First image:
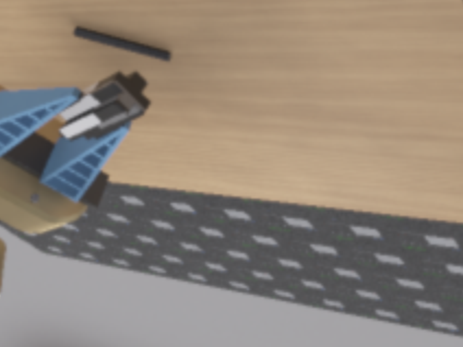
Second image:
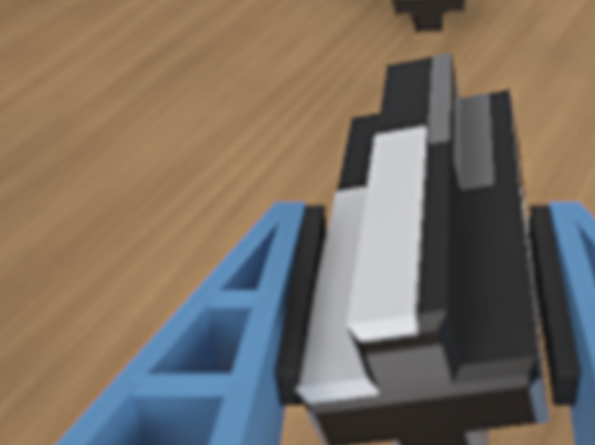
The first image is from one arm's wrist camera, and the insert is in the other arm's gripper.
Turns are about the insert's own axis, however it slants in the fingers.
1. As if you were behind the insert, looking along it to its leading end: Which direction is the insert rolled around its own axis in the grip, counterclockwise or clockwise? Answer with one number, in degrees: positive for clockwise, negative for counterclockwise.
-12
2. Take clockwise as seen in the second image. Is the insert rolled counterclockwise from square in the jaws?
Yes
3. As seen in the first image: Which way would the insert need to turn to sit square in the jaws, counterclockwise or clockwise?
Counterclockwise
